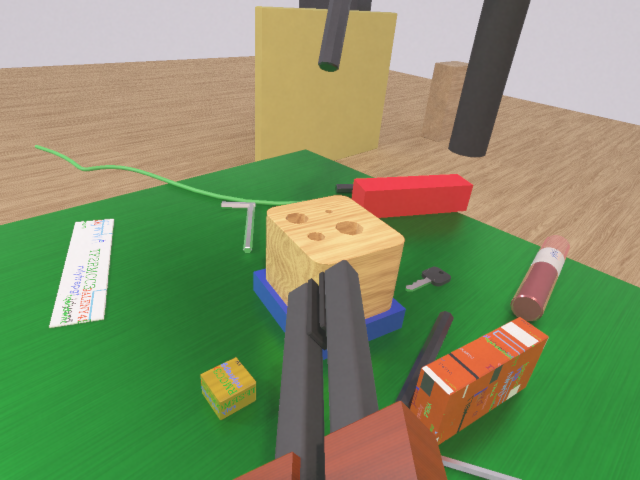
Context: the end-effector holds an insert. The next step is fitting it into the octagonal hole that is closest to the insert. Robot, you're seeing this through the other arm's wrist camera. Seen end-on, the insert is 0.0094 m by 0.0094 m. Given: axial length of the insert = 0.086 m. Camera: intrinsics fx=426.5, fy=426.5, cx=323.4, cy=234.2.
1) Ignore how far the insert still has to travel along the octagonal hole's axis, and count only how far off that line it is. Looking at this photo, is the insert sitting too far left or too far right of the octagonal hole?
It's sitting too far left.
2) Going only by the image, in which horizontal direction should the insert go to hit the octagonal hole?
Rightward
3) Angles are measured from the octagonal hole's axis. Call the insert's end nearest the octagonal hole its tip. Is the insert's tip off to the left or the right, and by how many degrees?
The left, 6°
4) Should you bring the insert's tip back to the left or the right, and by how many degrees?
The right, 6°
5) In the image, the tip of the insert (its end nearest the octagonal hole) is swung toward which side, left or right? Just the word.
left
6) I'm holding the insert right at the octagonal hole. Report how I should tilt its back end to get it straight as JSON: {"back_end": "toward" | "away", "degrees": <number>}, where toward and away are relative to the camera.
{"back_end": "toward", "degrees": 32}
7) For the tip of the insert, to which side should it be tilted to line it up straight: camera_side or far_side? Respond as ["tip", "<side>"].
["tip", "far_side"]
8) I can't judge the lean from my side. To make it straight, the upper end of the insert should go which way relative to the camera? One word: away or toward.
toward
